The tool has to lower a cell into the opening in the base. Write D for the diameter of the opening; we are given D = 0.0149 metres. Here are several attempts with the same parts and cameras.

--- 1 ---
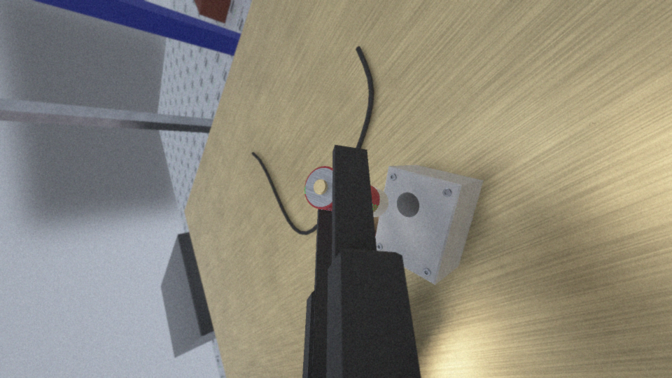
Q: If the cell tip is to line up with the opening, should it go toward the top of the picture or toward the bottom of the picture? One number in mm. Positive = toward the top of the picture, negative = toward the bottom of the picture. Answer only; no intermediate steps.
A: -5.0
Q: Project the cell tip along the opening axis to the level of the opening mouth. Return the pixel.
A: [408, 195]

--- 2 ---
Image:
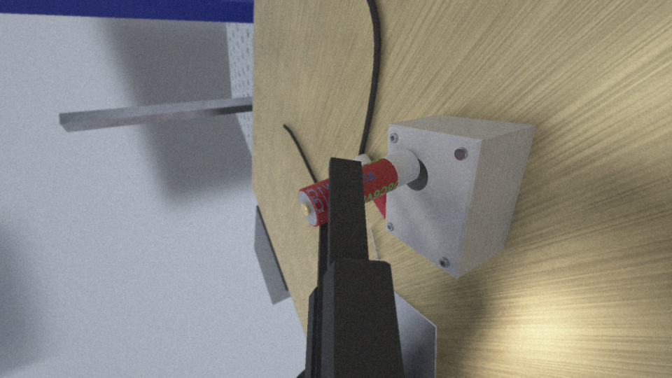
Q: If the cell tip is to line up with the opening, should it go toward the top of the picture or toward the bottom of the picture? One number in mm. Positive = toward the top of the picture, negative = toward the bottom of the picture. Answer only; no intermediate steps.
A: -4.6
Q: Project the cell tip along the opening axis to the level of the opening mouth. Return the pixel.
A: [408, 164]

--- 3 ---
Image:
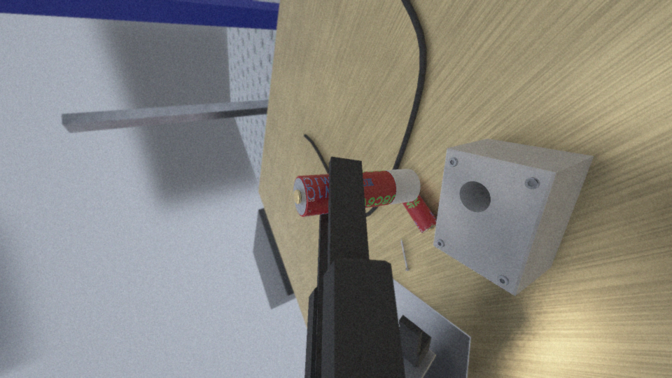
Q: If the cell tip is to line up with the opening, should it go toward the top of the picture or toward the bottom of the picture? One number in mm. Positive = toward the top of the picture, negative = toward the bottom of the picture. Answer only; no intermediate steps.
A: -14.6
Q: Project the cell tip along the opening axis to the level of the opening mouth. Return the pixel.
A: [452, 171]

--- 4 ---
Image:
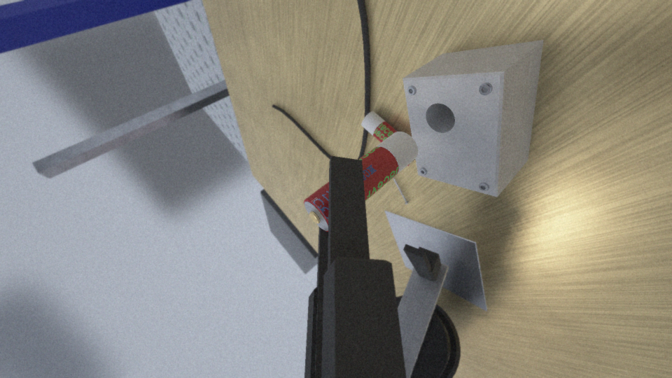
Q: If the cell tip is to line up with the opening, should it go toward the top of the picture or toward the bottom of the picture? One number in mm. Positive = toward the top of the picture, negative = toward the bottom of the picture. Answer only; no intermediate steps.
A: -0.2
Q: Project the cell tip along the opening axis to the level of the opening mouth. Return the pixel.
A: [439, 118]

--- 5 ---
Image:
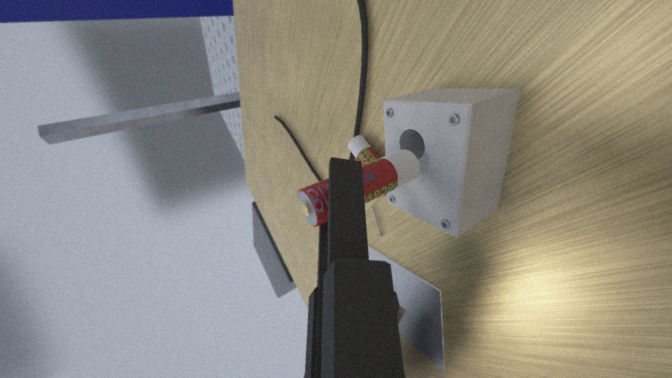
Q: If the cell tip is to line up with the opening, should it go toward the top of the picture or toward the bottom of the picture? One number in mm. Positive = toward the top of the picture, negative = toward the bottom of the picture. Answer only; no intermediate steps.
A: 7.6
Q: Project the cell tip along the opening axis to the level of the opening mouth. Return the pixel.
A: [421, 159]

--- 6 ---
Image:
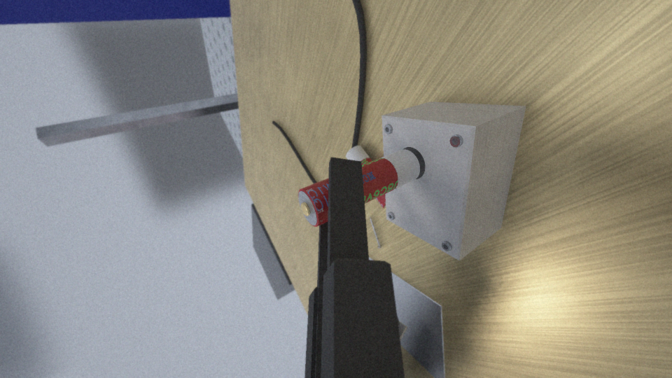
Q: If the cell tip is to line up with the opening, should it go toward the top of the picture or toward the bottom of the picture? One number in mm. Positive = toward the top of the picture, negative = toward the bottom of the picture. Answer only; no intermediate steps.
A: 0.0
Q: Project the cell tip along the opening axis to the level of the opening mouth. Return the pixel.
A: [411, 163]

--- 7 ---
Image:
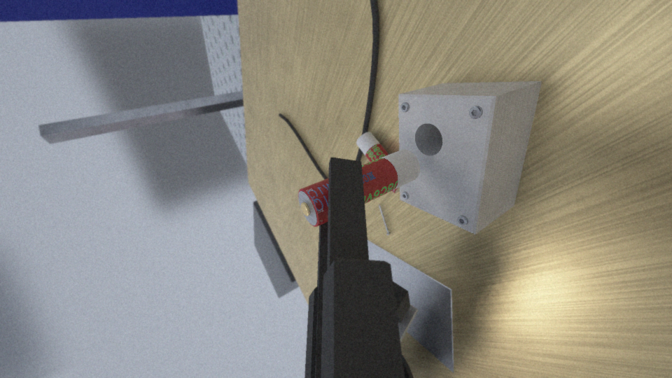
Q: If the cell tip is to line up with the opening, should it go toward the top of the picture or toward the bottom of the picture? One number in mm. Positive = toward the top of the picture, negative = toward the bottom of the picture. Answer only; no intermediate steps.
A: 6.9
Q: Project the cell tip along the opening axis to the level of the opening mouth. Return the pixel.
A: [428, 155]
